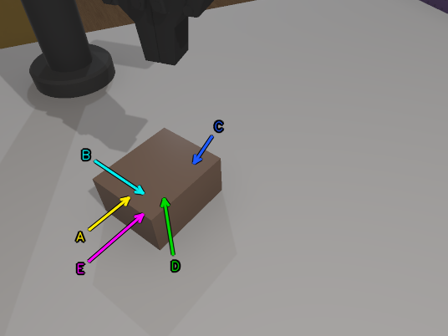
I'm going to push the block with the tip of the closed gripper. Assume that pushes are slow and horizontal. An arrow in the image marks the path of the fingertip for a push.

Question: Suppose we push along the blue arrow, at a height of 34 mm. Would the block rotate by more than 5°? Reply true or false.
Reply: true
